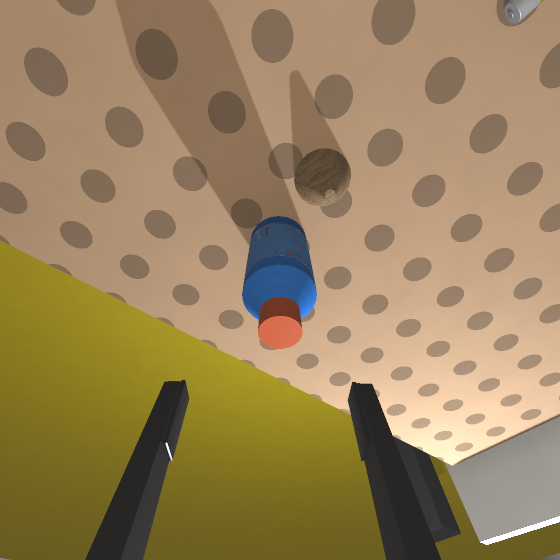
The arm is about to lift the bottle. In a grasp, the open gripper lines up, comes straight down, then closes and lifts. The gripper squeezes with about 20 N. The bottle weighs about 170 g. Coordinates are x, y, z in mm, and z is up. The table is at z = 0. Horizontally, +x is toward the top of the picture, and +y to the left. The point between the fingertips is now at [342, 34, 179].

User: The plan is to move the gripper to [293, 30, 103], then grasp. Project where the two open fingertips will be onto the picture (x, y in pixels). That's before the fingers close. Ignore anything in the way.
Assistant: [228, 344] and [326, 346]

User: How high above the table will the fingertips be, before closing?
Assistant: 103 mm

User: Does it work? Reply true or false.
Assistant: false

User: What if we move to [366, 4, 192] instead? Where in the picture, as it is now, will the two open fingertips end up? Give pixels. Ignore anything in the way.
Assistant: [248, 376] and [443, 378]

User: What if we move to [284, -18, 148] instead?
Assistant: [295, 404] and [409, 405]
